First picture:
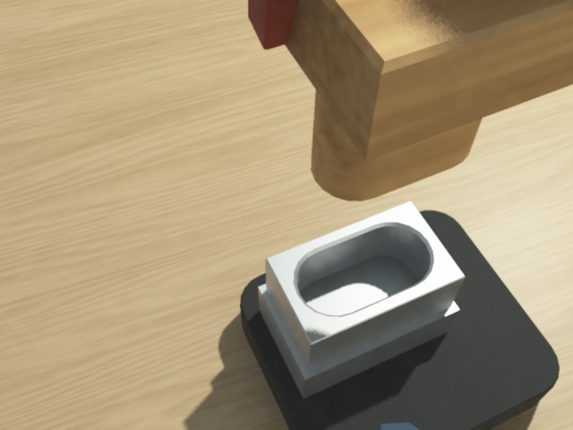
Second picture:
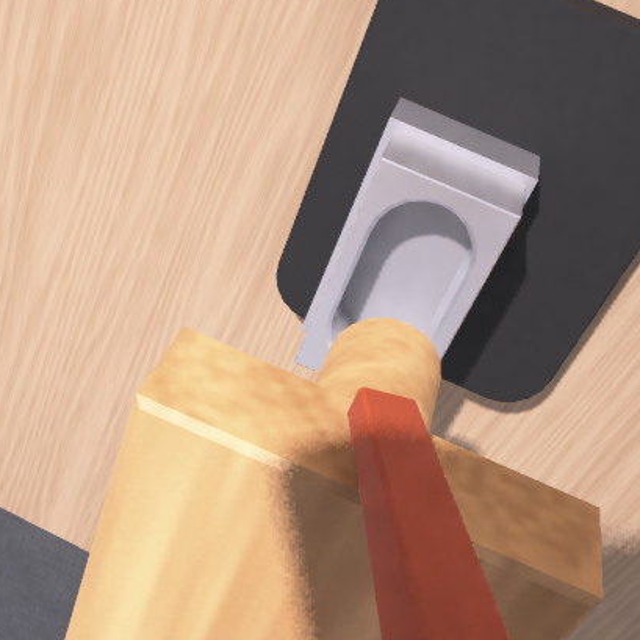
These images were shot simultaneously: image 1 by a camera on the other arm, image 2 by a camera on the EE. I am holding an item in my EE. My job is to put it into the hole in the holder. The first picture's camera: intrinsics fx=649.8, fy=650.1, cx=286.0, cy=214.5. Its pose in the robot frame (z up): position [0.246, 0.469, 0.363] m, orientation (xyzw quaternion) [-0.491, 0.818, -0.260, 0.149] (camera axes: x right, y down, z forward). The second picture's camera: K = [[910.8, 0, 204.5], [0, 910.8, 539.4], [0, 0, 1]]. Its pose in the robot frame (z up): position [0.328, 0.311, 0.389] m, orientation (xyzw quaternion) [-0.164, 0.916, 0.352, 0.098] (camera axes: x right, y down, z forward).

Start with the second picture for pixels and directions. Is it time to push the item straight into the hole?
Yes. It's lined up and straight, so push it straight in.
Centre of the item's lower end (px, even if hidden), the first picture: (391, 155)
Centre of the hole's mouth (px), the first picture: (364, 266)
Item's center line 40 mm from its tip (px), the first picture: (422, 15)
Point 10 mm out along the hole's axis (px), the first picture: (368, 249)
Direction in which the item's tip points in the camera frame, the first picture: [-0.01, 0.57, 0.82]
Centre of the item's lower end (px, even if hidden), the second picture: (359, 413)
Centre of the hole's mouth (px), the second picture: (397, 296)
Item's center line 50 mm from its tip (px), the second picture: (298, 597)
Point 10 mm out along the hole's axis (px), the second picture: (390, 316)
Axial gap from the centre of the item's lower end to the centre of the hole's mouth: 51 mm
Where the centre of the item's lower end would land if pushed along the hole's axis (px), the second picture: (399, 294)
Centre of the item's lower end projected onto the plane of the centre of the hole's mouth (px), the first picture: (366, 266)
